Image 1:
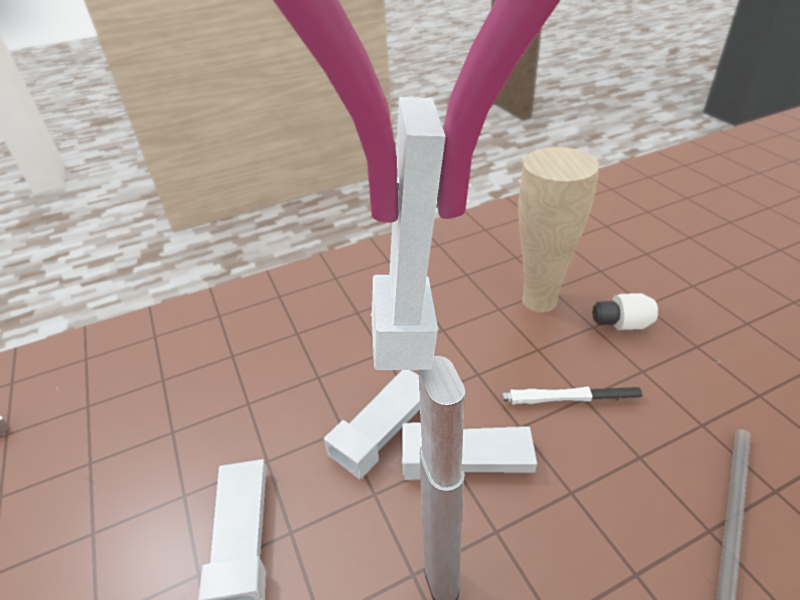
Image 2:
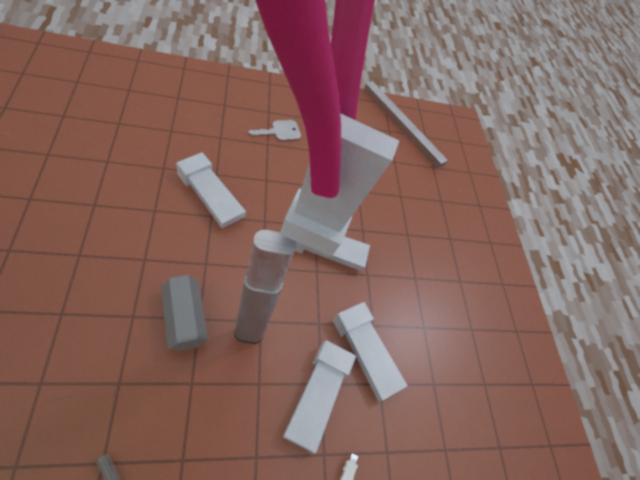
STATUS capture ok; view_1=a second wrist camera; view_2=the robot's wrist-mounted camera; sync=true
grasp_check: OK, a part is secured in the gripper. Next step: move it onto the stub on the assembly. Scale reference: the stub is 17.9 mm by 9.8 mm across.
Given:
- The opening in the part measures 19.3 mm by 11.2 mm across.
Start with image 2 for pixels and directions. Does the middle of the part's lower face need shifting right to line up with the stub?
no
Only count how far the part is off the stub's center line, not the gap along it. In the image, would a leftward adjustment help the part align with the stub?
Yes
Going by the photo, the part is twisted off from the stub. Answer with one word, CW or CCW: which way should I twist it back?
CCW
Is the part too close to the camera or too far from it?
Too far
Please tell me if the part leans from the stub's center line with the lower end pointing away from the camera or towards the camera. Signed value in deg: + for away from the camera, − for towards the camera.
7
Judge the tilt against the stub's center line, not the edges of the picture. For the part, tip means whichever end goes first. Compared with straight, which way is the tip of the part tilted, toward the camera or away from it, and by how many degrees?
Away from the camera, 7°
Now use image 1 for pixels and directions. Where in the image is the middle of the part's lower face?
[400, 340]
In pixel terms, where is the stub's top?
[441, 379]
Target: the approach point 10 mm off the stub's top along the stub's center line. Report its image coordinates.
[441, 353]
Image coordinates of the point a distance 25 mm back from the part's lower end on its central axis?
[406, 268]
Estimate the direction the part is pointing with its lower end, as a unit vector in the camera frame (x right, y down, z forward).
[-0.07, 0.78, 0.63]
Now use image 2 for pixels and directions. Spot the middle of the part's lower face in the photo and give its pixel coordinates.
[312, 230]
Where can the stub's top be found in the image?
[275, 241]
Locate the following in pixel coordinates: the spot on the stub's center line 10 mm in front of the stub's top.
[278, 229]
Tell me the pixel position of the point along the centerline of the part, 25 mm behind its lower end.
[326, 202]
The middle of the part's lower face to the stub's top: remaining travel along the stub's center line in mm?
4 mm
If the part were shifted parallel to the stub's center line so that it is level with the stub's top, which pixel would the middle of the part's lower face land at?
[310, 235]
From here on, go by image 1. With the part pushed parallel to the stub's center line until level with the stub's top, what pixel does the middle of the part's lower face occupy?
[401, 349]
